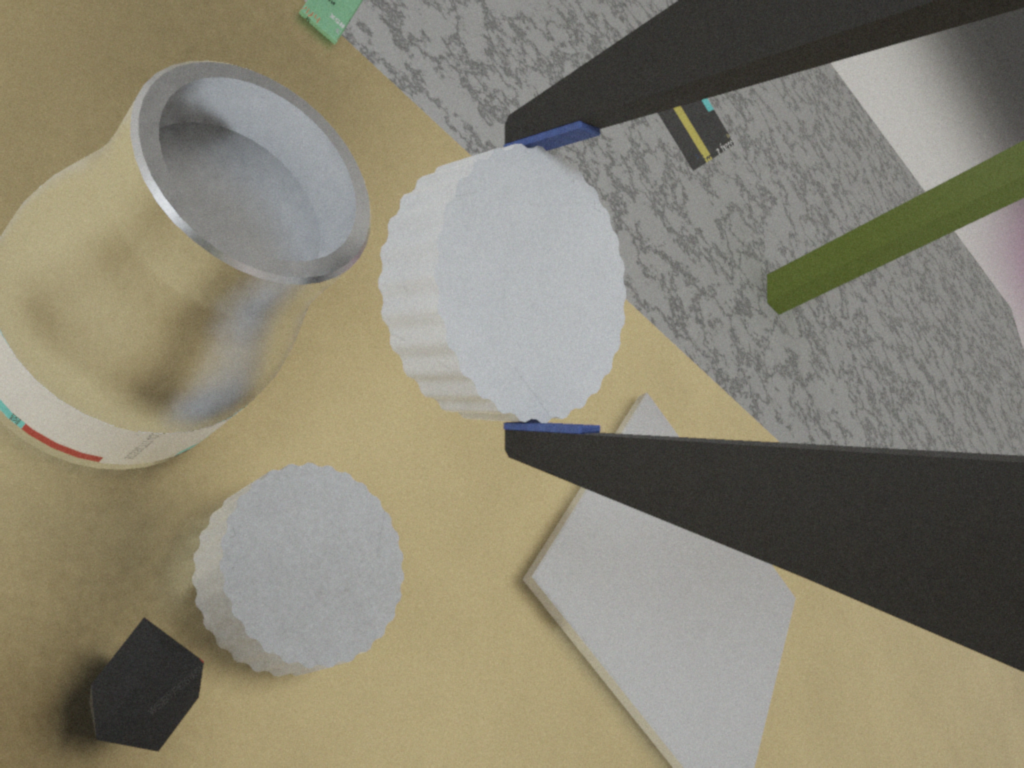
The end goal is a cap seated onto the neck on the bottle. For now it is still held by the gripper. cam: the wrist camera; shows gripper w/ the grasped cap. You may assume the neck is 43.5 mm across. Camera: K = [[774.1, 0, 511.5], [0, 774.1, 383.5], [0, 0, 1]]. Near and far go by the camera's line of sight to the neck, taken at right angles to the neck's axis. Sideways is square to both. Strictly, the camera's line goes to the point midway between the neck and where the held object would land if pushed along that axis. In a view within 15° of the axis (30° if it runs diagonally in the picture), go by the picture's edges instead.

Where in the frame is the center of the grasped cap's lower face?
(485, 292)
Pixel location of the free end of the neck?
(266, 168)
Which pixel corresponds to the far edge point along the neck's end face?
(332, 126)
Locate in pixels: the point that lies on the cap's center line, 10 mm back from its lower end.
(522, 287)
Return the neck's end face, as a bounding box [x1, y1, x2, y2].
[139, 62, 369, 276]
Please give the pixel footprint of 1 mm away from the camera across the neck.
4.2
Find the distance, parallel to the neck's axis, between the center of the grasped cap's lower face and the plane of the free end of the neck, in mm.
9 mm
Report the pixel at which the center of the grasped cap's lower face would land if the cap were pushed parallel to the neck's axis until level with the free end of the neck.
(455, 312)
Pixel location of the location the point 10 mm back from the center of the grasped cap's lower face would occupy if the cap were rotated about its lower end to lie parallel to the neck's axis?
(521, 267)
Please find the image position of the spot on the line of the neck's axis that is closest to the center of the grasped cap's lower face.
(291, 137)
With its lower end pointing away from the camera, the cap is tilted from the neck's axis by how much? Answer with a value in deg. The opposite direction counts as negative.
+15
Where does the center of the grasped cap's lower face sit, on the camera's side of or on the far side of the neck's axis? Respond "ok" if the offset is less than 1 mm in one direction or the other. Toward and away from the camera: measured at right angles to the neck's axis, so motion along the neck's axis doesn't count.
Far side
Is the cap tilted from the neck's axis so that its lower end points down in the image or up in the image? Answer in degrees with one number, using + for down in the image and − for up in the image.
-16
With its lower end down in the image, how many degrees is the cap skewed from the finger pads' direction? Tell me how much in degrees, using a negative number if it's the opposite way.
0
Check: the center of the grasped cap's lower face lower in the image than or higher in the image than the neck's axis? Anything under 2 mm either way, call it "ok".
Lower
